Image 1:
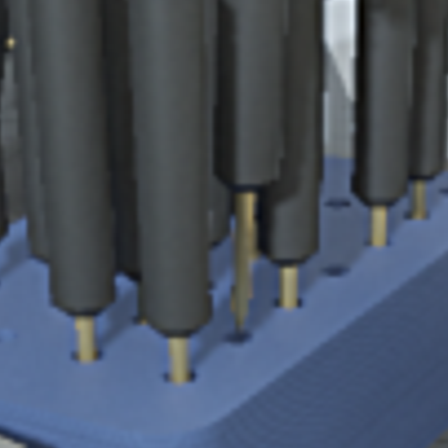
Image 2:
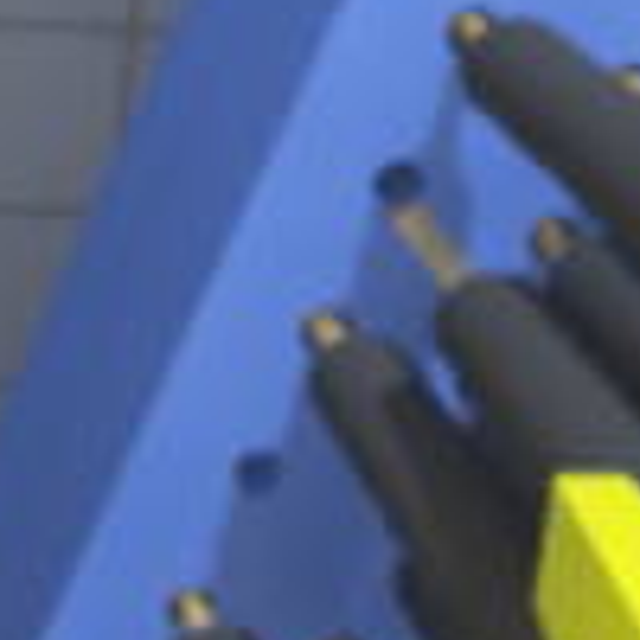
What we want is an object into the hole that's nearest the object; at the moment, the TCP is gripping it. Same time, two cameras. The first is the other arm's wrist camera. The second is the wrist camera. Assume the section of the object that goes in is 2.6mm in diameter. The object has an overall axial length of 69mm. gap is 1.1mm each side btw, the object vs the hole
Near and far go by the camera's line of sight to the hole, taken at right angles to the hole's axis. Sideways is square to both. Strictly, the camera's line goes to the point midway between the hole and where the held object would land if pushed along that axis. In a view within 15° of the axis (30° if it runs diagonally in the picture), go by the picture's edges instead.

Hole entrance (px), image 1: (237, 337)
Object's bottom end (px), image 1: (238, 332)
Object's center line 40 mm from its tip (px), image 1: (250, 55)
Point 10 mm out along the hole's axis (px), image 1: (235, 272)
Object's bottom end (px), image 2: (397, 201)
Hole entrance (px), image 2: (398, 184)
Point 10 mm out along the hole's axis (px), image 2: (441, 234)
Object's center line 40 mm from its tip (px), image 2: (572, 431)
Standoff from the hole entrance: 0.0002 m
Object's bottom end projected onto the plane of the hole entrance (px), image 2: (397, 200)
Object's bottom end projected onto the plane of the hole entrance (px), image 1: (238, 333)

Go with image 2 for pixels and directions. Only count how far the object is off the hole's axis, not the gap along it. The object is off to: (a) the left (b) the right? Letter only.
a

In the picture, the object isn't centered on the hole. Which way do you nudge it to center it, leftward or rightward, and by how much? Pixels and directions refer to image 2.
Rightward, 1.0 mm

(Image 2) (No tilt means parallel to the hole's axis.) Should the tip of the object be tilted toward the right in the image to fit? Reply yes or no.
no

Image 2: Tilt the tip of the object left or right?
Left

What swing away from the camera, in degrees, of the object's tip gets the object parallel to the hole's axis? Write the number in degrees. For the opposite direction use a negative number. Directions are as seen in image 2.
-3

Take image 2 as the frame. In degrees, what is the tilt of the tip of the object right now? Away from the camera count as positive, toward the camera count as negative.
+3°

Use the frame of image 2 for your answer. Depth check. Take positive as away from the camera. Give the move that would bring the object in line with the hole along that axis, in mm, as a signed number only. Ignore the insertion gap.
-1.1

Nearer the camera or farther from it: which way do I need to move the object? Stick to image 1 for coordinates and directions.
Nearer the camera.

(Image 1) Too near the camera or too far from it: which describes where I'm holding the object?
Too far from it.
